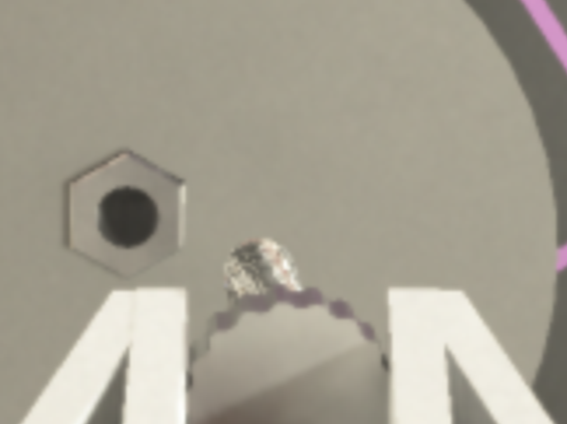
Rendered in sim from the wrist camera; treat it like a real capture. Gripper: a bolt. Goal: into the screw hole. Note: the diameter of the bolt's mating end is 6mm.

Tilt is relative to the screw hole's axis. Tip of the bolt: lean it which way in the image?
Right
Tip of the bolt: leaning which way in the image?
Left
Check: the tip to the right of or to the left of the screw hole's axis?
right
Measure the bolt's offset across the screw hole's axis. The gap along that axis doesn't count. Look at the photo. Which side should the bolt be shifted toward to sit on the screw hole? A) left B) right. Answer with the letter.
A
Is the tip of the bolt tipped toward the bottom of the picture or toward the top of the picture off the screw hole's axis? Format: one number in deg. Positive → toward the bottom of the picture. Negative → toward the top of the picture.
0.7
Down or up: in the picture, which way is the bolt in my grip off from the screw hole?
up
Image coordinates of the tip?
(259, 270)
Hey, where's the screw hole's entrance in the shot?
(127, 217)
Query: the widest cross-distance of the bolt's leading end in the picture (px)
69 px
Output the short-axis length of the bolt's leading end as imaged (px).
66 px
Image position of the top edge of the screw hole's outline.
(127, 186)
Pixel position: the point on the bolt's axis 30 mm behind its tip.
(289, 404)
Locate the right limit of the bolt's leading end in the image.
(294, 270)
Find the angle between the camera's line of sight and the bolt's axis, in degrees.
17.3 deg
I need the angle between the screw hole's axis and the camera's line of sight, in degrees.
16.2 deg
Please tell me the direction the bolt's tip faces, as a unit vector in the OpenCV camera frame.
[-0.08, -0.08, 0.99]
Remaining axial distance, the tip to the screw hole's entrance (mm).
42.4 mm
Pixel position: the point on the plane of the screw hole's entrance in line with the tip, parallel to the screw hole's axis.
(250, 149)
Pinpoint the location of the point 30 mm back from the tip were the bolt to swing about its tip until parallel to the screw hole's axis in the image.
(270, 410)
